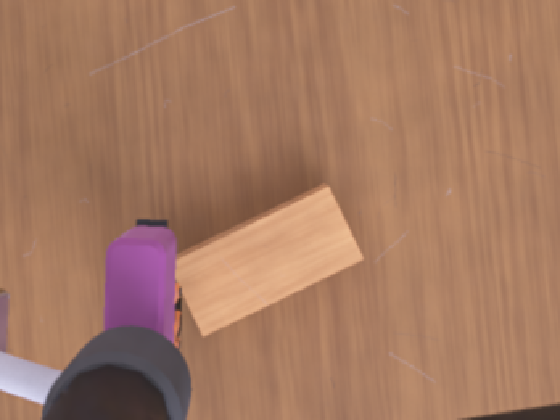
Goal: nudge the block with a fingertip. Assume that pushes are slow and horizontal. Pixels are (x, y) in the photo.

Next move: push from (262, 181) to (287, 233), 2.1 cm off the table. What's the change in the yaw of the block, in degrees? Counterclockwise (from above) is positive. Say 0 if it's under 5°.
-24
